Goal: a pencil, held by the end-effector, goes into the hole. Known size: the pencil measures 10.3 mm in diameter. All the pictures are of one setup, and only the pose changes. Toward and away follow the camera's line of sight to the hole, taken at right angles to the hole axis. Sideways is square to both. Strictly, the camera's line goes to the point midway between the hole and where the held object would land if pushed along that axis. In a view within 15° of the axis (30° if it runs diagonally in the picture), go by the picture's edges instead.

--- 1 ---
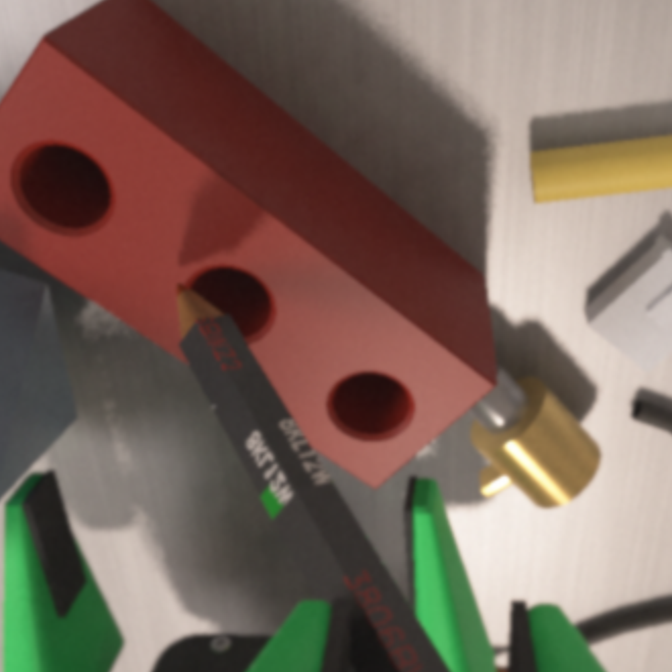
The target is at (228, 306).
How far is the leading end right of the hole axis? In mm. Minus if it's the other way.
-9.0
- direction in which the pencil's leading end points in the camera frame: [-0.51, -0.60, 0.62]

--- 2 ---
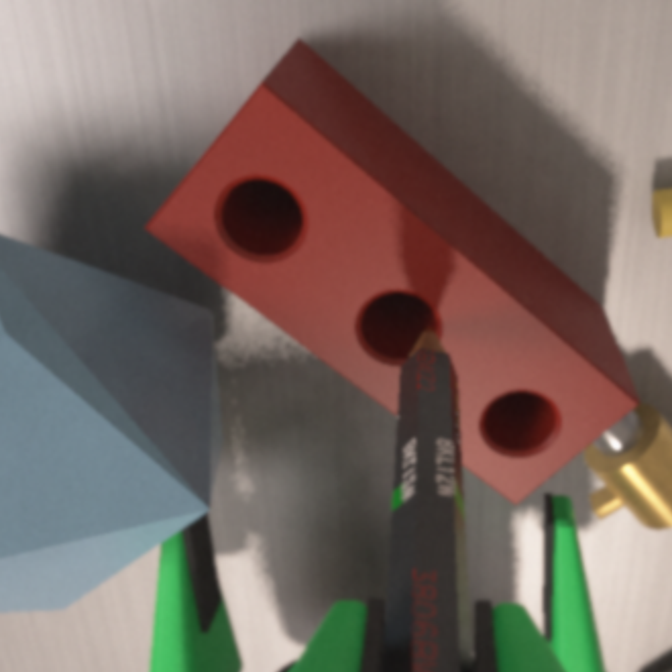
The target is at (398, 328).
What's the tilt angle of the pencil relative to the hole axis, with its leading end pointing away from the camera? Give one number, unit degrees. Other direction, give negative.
-2
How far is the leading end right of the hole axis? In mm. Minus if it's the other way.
5.7
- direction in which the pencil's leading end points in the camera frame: [0.00, -0.50, 0.87]

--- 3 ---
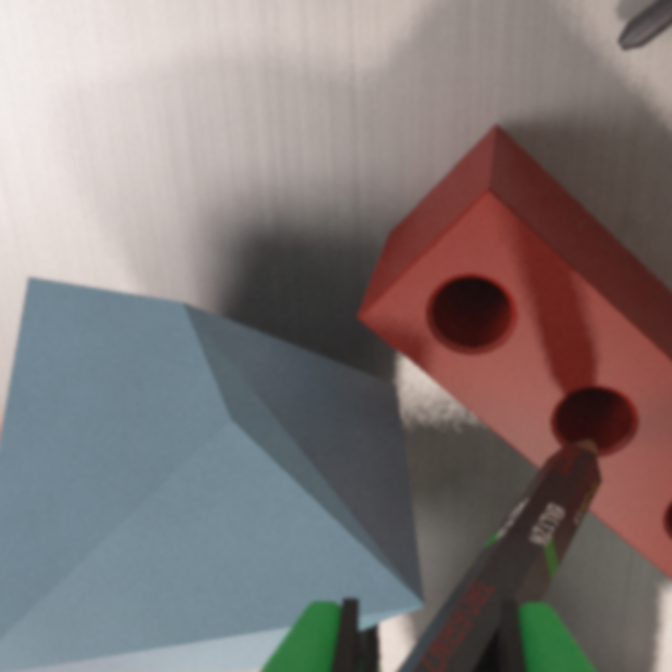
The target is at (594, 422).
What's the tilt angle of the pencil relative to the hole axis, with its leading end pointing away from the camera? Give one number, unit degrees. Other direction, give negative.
17
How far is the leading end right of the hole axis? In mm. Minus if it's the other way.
-0.9
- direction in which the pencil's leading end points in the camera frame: [0.37, -0.21, 0.91]

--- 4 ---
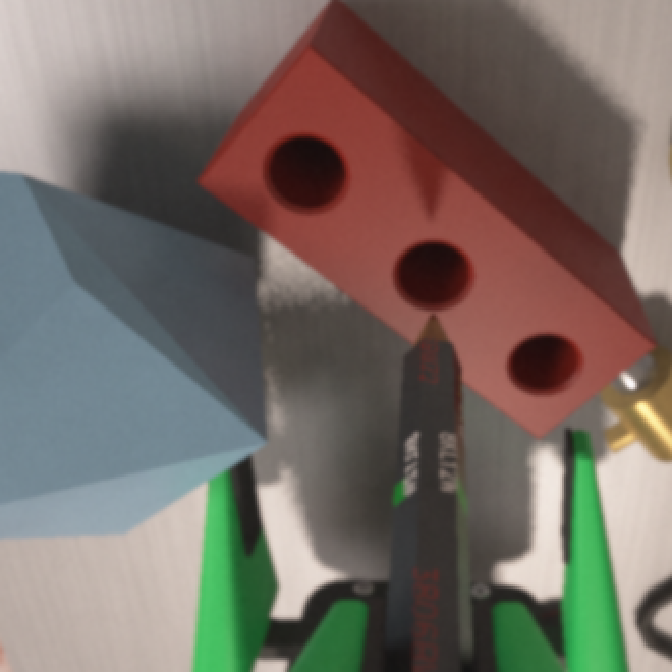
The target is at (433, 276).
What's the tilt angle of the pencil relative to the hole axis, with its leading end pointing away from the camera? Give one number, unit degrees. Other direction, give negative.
0
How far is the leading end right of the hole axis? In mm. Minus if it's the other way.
0.0
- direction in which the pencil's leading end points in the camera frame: [0.01, -0.53, 0.85]

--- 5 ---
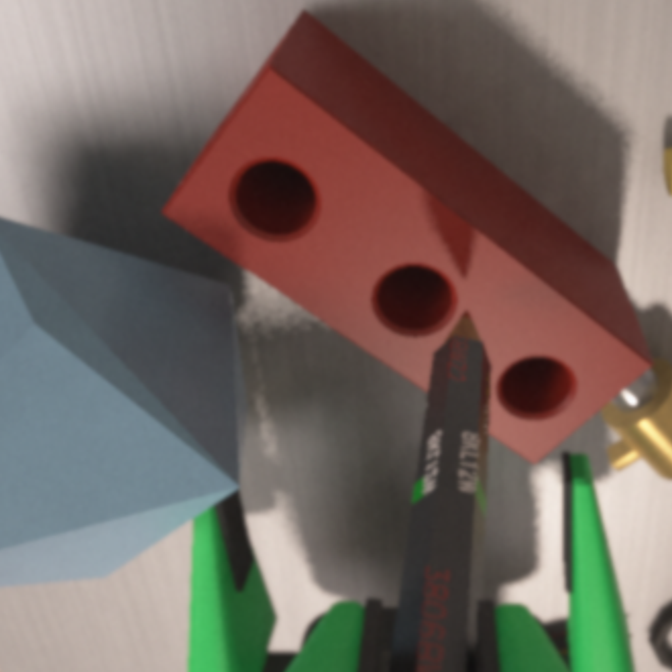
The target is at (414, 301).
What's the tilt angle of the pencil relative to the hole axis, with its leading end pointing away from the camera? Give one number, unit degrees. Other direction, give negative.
0
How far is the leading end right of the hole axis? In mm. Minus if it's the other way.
9.8
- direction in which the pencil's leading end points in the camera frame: [0.08, -0.54, 0.84]

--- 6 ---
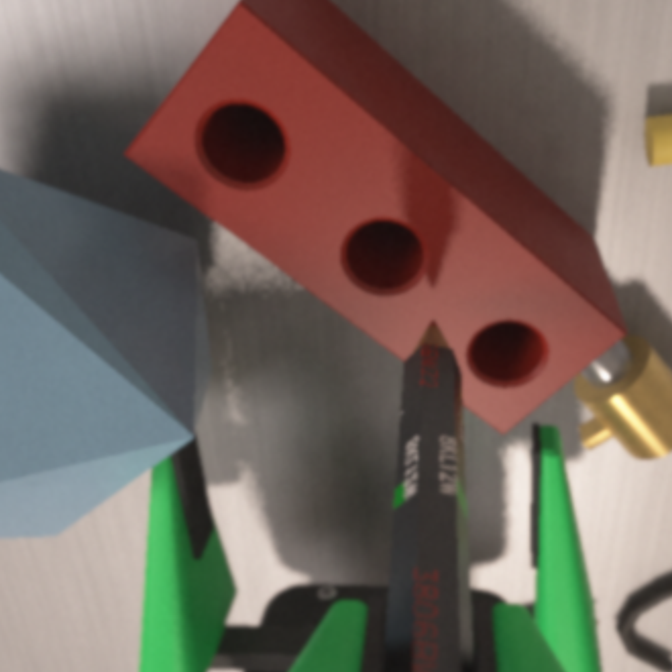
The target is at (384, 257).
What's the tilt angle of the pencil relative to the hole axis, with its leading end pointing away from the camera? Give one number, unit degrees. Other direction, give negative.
1
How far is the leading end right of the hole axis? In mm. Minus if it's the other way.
9.8
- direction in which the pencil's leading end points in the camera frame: [0.01, -0.52, 0.86]

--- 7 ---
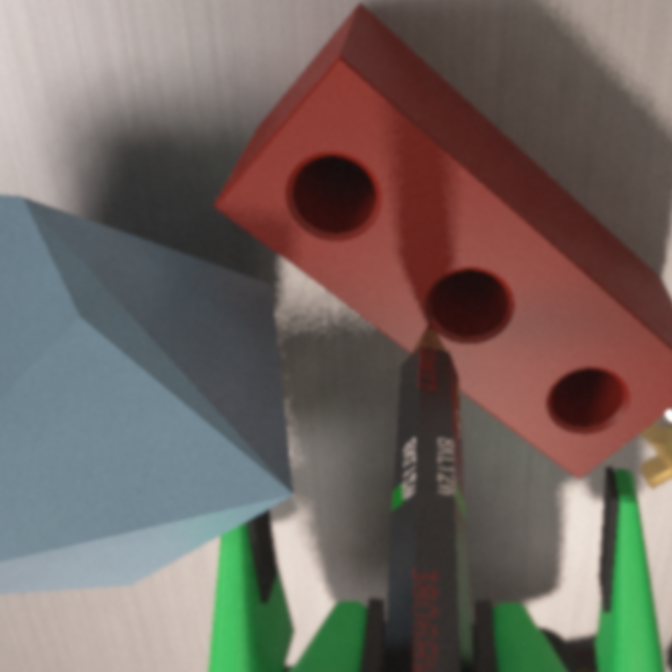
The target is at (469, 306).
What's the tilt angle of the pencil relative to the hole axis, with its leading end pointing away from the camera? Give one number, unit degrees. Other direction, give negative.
1
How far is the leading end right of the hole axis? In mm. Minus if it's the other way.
-7.5
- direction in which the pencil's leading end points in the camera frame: [0.00, -0.51, 0.86]

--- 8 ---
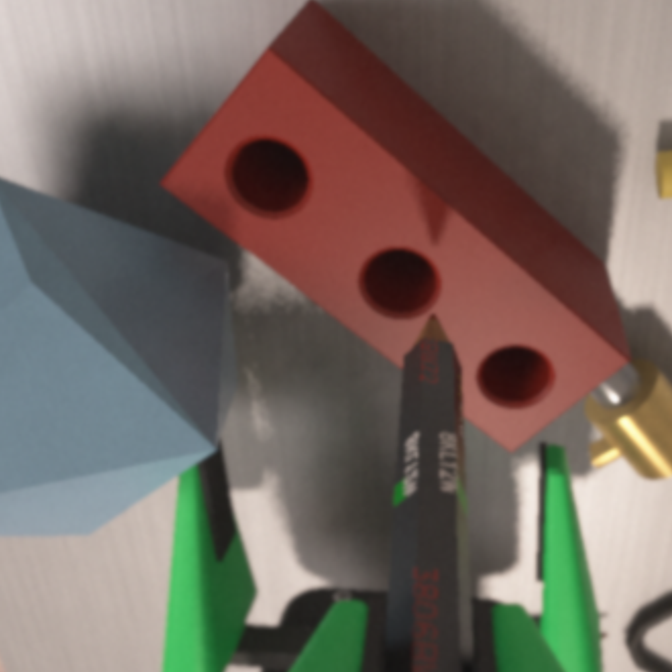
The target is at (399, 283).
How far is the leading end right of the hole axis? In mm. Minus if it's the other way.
7.2
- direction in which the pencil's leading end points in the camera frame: [0.01, -0.53, 0.85]
